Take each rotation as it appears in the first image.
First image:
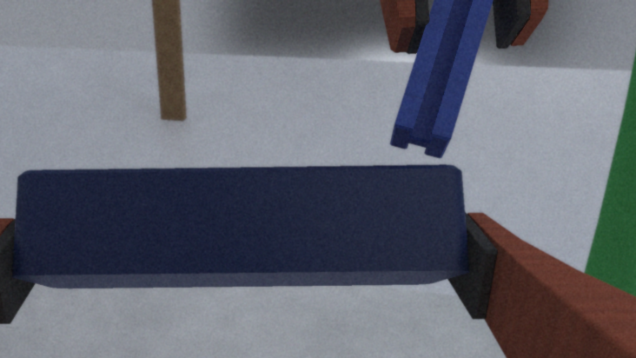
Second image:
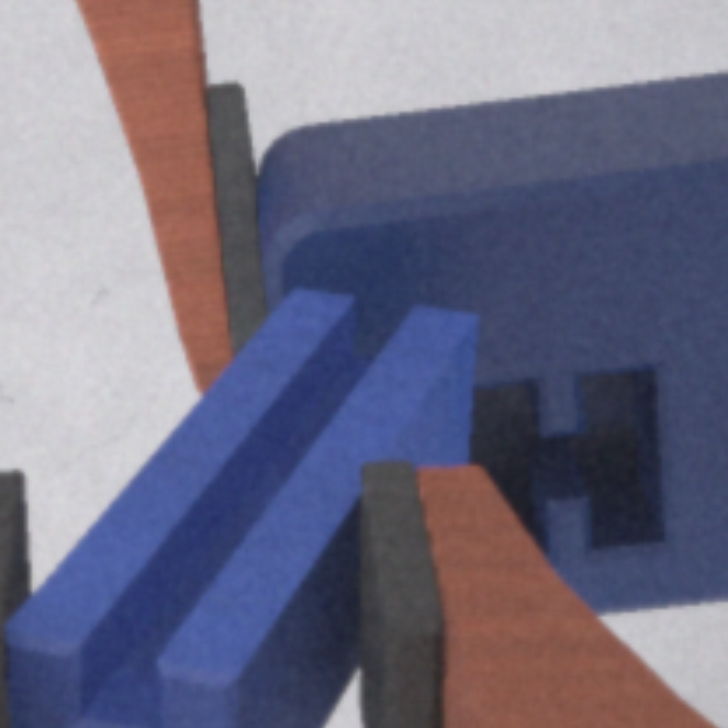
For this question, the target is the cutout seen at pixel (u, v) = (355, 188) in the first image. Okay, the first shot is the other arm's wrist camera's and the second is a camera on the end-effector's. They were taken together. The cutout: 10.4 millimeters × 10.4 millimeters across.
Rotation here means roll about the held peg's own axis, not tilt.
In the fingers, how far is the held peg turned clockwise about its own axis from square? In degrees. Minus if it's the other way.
-2
